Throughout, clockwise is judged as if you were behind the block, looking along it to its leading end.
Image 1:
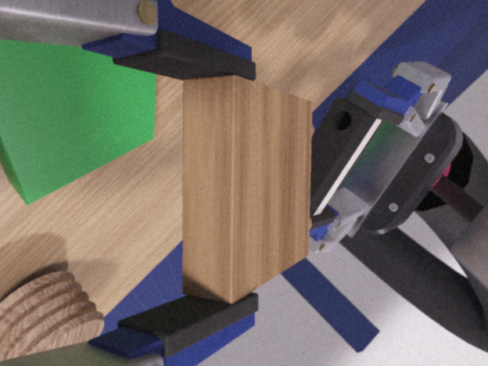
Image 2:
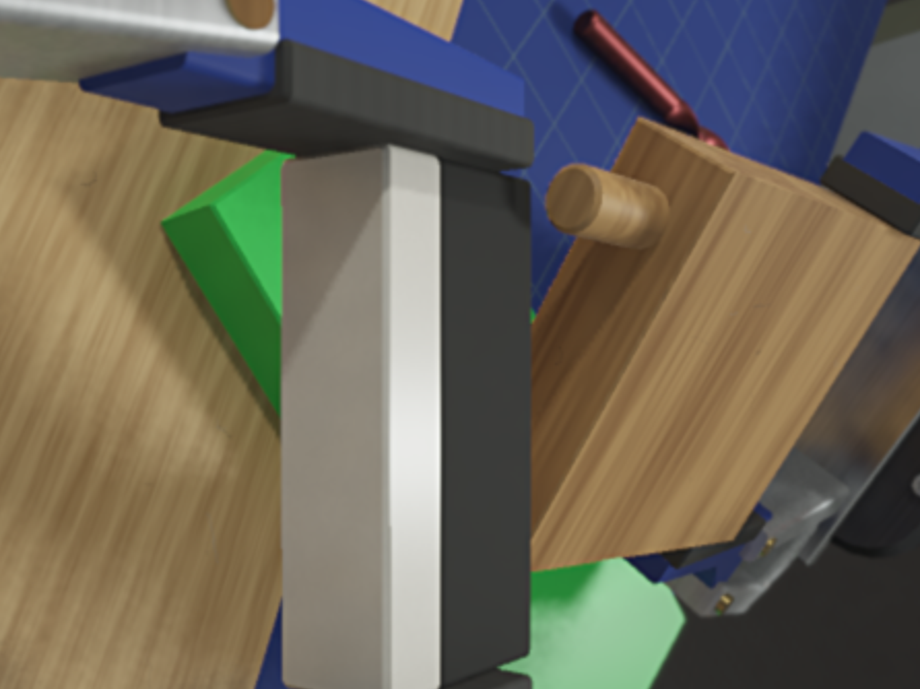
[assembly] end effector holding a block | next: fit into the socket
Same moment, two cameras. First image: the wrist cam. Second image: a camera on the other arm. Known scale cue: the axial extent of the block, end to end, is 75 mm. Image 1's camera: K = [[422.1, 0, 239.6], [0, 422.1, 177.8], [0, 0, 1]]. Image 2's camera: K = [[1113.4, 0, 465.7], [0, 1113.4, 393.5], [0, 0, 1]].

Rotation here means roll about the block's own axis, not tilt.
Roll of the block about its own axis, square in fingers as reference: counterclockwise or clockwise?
clockwise
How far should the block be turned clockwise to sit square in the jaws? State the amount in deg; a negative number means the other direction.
-2
